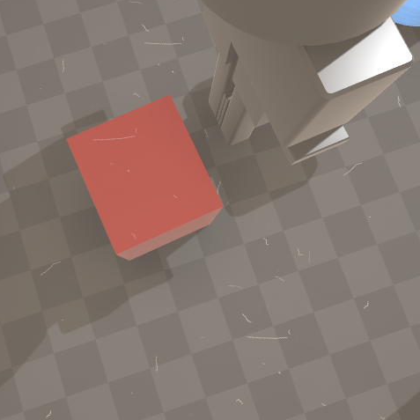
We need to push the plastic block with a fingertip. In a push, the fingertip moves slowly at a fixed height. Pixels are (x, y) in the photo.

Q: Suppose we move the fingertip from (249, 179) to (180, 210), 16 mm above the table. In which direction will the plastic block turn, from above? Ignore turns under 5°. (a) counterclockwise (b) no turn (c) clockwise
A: c

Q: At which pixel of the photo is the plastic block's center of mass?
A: (147, 187)

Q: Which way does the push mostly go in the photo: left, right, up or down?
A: left
